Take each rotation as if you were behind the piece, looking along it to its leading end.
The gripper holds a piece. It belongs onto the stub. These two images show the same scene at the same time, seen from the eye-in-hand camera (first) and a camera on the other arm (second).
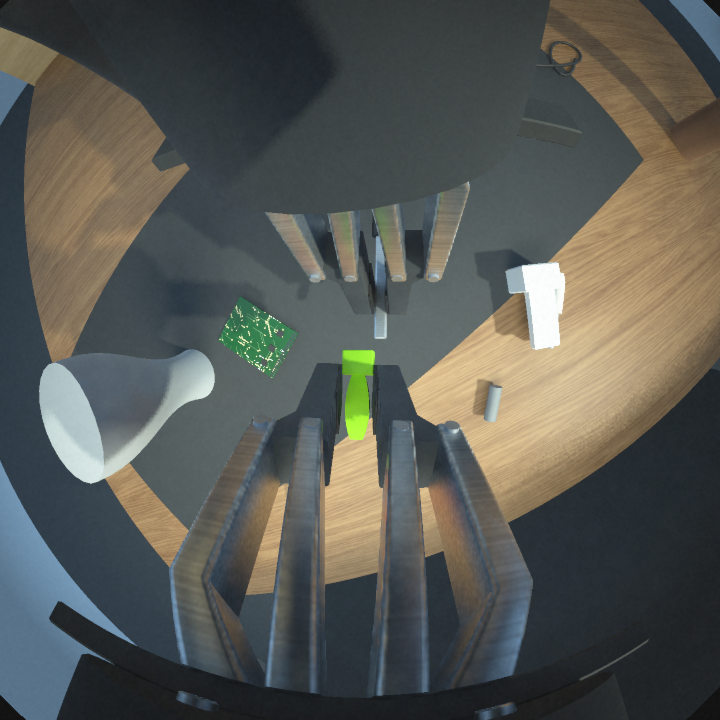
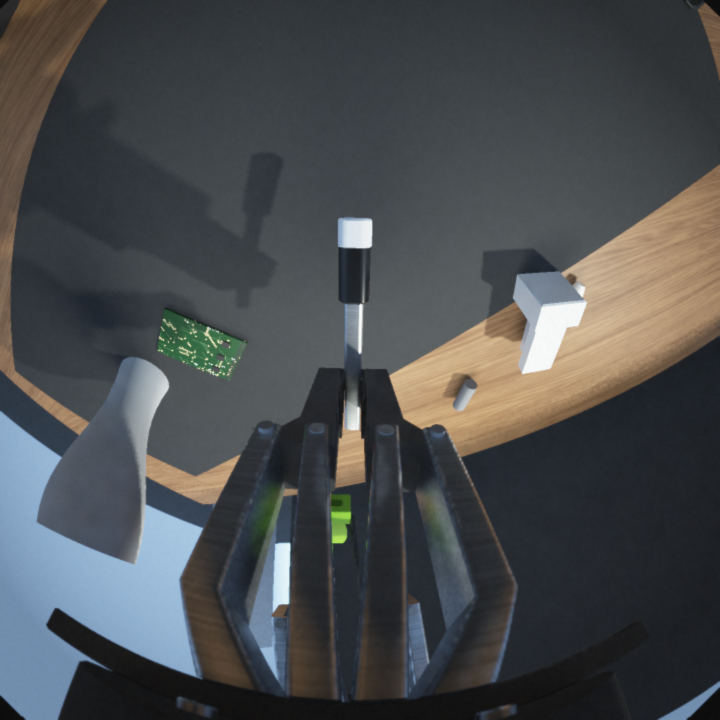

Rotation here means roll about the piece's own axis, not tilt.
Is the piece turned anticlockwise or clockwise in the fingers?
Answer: Anticlockwise
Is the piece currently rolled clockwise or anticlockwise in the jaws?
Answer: Anticlockwise
